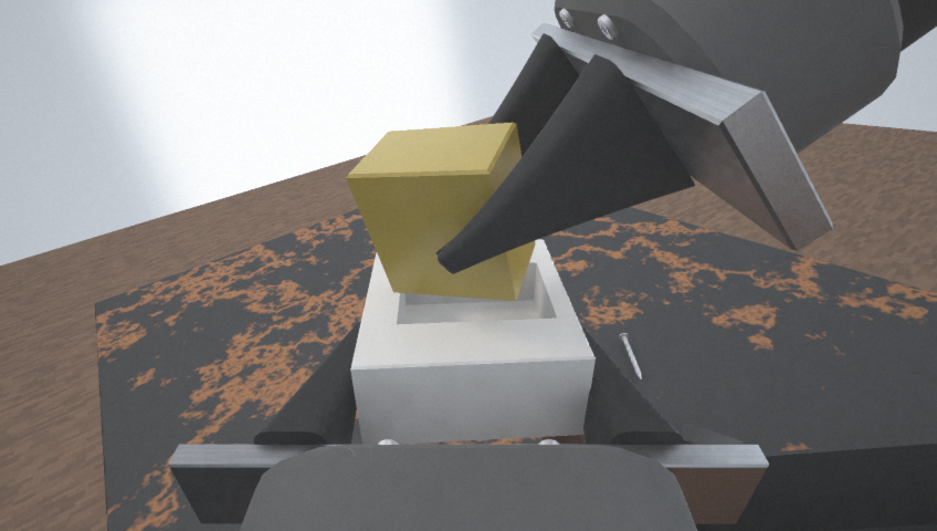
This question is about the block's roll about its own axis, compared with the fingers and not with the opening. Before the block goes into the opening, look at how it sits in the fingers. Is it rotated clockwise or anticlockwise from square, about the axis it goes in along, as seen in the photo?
It's rotated clockwise from square.
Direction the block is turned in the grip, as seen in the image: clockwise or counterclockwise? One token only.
clockwise
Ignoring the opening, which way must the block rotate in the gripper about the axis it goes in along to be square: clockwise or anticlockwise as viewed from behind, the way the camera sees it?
anticlockwise
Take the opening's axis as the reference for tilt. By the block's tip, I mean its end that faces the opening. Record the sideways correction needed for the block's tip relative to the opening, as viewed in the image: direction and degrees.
Left, 12°
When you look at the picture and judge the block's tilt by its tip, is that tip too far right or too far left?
The tip is too far right.
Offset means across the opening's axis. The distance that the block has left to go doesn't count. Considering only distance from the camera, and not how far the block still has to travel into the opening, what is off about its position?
It is too close to the camera
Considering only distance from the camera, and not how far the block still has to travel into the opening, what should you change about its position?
Move it farther from the camera
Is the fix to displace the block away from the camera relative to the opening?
Yes
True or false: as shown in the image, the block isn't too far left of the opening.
False
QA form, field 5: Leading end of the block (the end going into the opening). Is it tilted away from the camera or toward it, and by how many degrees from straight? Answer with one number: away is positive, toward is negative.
10°
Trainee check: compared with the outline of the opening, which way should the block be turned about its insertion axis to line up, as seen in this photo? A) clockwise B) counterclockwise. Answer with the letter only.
B
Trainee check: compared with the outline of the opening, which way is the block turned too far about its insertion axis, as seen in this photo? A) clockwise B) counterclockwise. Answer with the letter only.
A
